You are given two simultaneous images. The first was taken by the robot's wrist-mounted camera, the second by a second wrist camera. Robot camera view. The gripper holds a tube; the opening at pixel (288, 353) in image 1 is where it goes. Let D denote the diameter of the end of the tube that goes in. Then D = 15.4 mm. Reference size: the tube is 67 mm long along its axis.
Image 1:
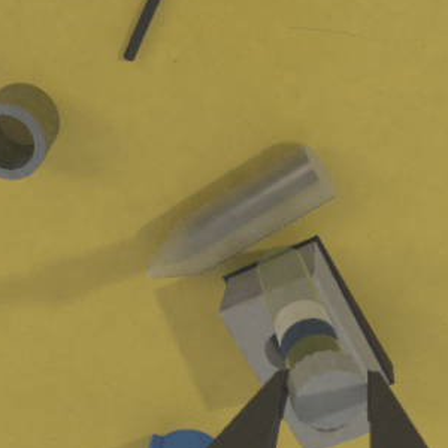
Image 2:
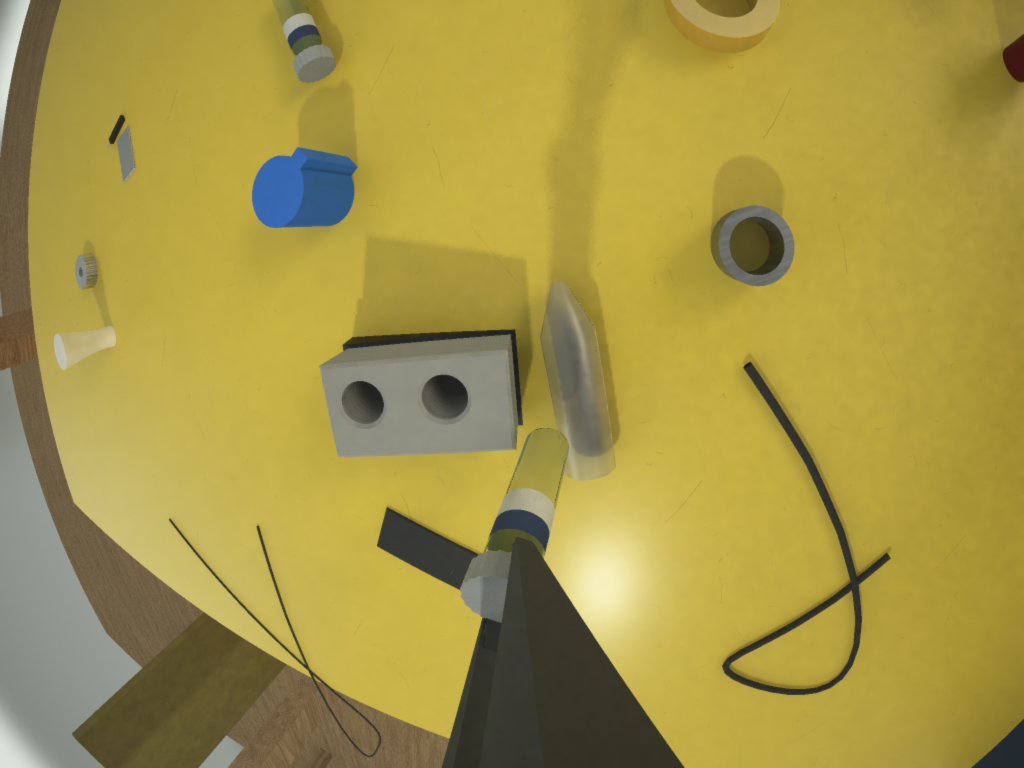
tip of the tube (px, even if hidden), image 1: (279, 265)
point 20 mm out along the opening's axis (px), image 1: (285, 383)
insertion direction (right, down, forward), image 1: [-0.07, -0.30, 0.95]
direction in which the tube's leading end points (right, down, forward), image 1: [-0.30, -0.40, 0.86]
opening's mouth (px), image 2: (443, 398)
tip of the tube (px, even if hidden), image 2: (547, 445)
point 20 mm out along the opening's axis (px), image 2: (433, 418)
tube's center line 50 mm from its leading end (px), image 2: (514, 551)
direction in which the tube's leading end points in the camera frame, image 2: [0.23, -0.45, 0.86]
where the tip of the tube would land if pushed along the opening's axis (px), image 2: (546, 433)
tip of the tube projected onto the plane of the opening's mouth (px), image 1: (281, 253)

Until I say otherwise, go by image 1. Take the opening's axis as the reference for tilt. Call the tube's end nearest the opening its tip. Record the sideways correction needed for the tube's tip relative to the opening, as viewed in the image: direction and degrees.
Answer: Right, 15°

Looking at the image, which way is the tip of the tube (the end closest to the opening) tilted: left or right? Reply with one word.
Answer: left

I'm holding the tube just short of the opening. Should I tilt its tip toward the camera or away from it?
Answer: Away from the camera.

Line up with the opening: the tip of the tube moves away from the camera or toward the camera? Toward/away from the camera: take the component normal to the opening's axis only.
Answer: away

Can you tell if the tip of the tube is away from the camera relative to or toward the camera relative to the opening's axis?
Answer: toward

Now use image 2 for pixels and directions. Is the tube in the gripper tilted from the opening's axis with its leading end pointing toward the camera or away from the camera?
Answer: toward

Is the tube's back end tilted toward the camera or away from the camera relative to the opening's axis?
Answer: away
